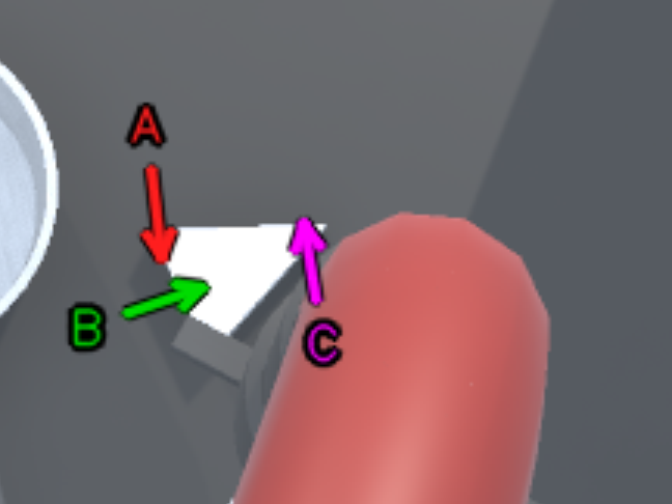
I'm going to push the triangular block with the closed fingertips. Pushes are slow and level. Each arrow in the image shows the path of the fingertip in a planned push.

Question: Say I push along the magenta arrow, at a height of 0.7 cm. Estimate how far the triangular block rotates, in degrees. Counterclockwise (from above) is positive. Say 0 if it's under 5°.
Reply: 21
